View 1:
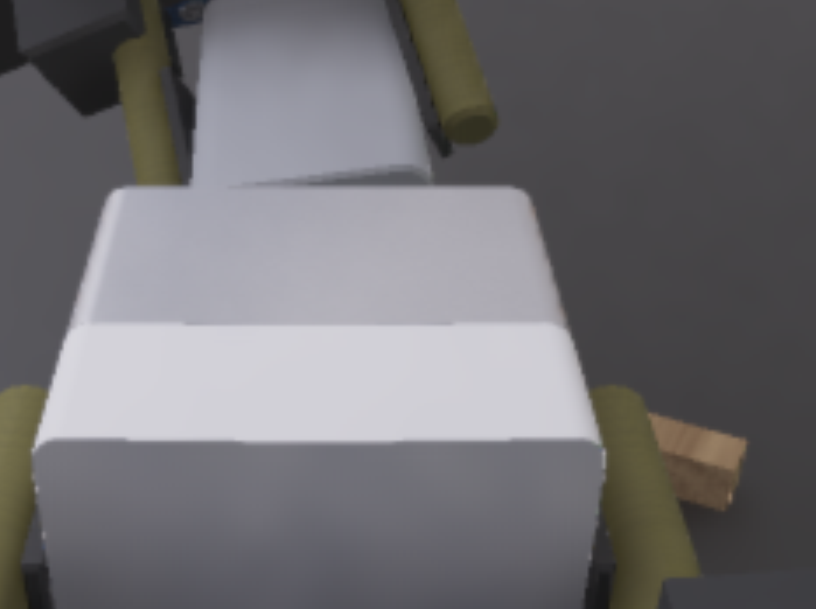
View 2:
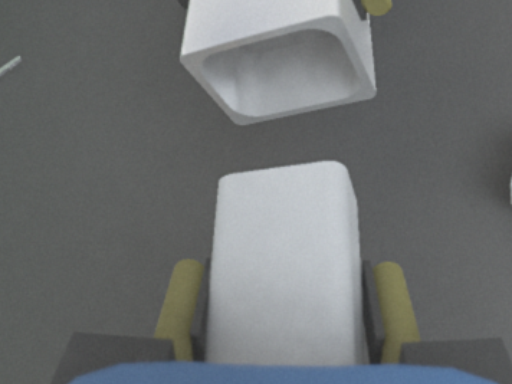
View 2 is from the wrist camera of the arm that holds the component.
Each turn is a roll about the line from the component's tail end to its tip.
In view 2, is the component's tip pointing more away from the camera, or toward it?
Away
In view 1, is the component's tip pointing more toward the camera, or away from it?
Toward
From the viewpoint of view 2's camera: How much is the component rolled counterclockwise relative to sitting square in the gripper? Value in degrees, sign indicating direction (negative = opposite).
15
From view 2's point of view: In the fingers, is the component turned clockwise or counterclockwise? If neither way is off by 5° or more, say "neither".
Counterclockwise
